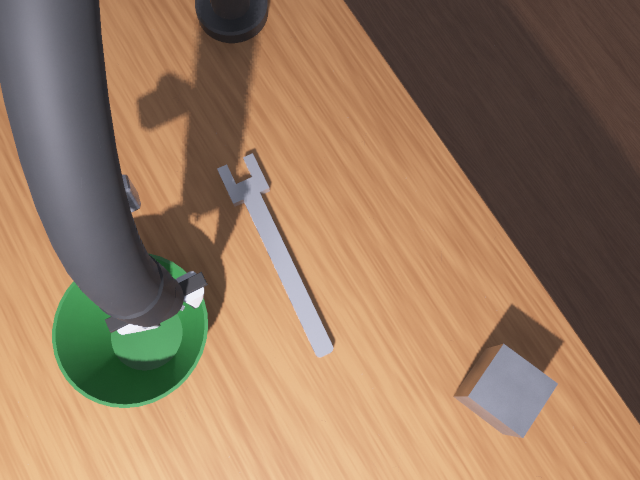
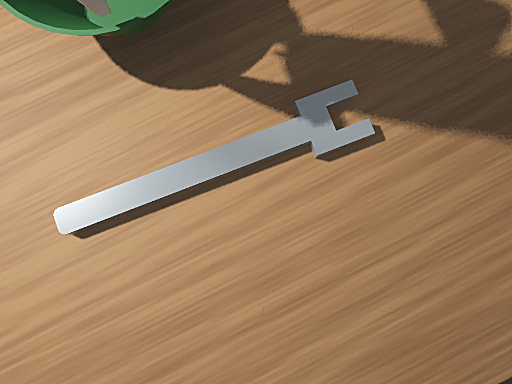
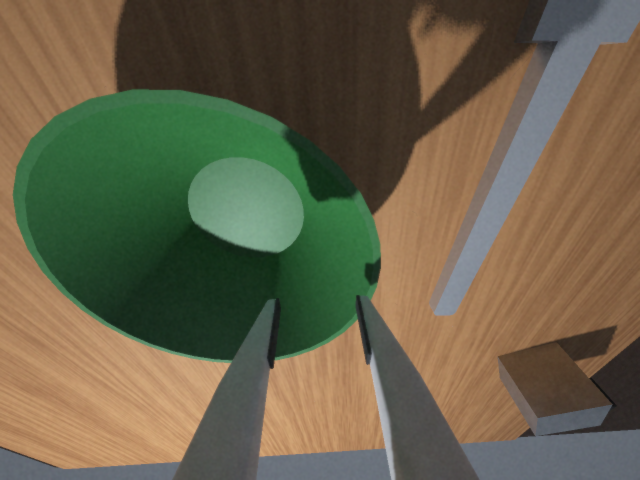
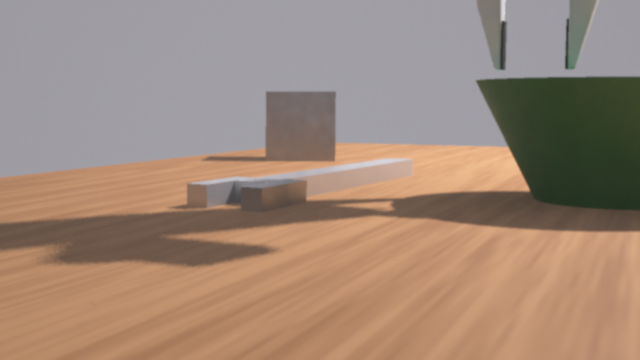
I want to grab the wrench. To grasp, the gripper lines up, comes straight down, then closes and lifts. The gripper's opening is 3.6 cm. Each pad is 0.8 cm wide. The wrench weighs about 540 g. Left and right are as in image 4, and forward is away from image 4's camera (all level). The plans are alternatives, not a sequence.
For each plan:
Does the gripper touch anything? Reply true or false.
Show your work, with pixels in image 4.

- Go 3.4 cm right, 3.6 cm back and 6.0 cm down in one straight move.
Path of the gripper's tip: [534, 69] to [609, 176]
Height above the table: 7.5 cm to 1.5 cm
Nothing is in the way.
Answer: false

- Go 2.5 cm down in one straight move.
Path of the gripper's tip: [534, 69] to [533, 111]
Height above the table: 7.5 cm to 5.0 cm
After 1.2 cm, a finger hits the bowl at [496, 87].
Answer: true

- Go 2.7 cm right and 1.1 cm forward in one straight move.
Path of the gripper's tip: [534, 69] to [575, 70]
Height above the table: 7.5 cm to 7.5 cm
Nothing is in the way.
Answer: false
